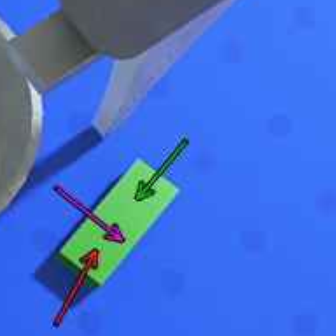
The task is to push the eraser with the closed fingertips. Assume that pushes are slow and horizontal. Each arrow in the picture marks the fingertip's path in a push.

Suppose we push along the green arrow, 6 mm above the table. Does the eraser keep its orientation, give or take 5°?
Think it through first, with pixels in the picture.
The push goes from [185, 141] to [138, 198].
In the picture, it goes mostly down.
The center of mass is at [116, 224].
The push's line passes through the center of mass.
Pushing down, through the center of mass, slides it with almost no turn.
Answer: Yes.
